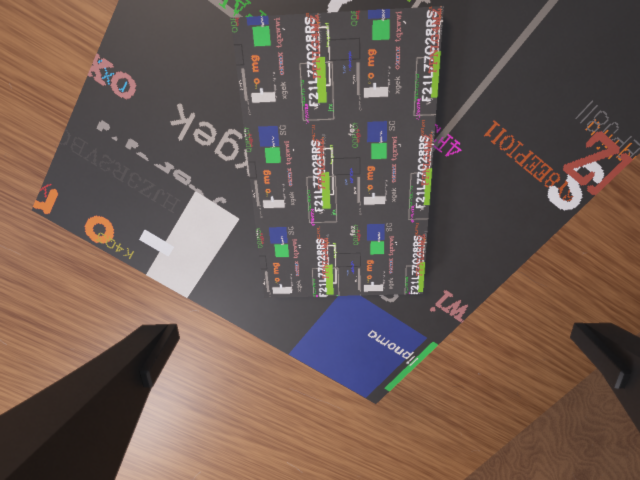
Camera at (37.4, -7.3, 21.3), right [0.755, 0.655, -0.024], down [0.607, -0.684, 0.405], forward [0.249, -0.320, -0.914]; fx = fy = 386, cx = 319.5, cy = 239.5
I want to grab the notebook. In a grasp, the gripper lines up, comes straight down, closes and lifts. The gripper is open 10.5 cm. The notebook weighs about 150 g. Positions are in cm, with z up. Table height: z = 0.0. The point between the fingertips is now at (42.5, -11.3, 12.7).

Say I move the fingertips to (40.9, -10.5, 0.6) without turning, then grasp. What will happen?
It's held firmly, and lifts cleanly.
